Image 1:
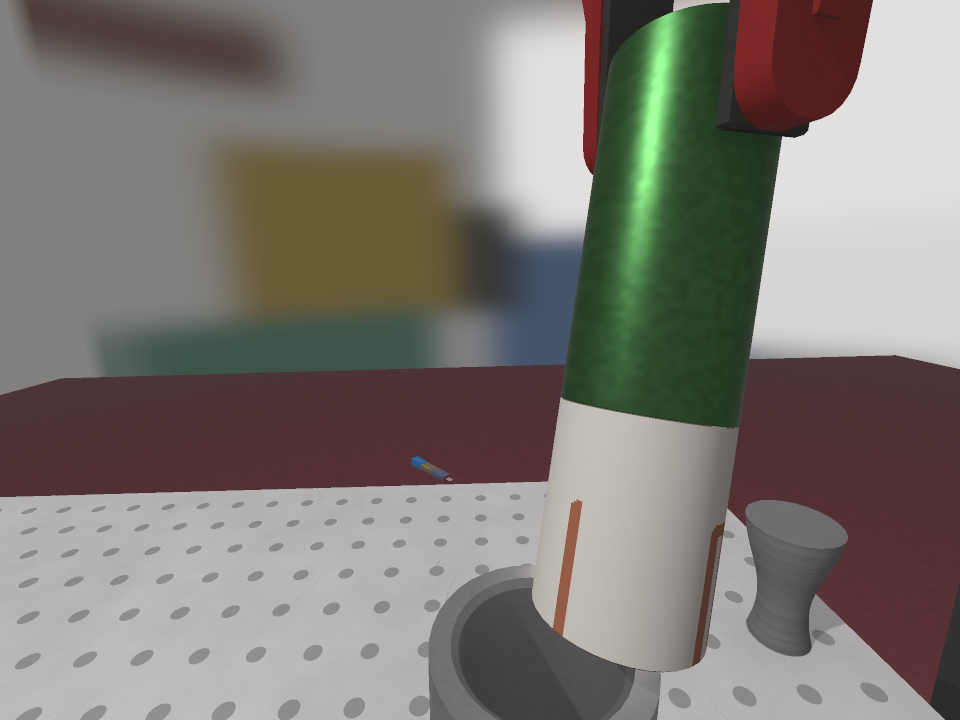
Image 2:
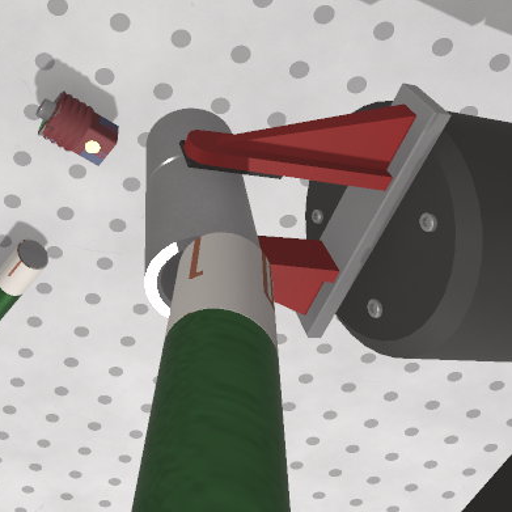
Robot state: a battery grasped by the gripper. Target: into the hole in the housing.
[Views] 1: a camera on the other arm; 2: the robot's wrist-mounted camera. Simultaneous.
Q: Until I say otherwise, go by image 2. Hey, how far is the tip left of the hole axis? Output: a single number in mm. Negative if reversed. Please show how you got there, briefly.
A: Tip at (224, 273), hole at (205, 283)
Gap along the axis ≈ 5.1 mm
Pushed straight in, it lands at (222, 257)
Its miss has a component of 19.9 px right
Scale that way ≈ 4.22 px/mm
Offset = 19.9 / 4.22 = 4.7 mm
Final answer: -4.7
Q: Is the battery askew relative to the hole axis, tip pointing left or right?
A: Right
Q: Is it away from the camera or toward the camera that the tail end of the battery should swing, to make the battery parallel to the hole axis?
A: Away
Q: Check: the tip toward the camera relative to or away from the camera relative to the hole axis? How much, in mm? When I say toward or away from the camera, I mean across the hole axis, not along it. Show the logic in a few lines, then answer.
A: Image 2: tip at (224, 273), hole at (205, 283)
Image 1: tip at (613, 614), hole at (540, 640)
Let g be the gap along the axis, d the offset away from image 2's camera, and s the offset to the right in image 2
s ≈ 4.7 mm
In image 2 it looks -1.7 mm out along the axis: 0.73 g + 0.69 d - 0.01 s = -1.7
In image 1 it looks 3.9 mm out along the axis: 0.71 g - 0.4 d - 0.58 s = 3.9
Solving: g = 5.0 mm, d = -7.7 mm
Final answer: Toward, 7.7 mm
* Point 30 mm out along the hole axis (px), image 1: (548, 426)
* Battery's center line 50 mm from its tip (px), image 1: (671, 224)
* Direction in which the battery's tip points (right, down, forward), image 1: [-0.15, 0.99, 0.00]
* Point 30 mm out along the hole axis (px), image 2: (219, 406)
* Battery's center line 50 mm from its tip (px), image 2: (212, 483)
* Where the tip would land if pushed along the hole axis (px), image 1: (611, 647)
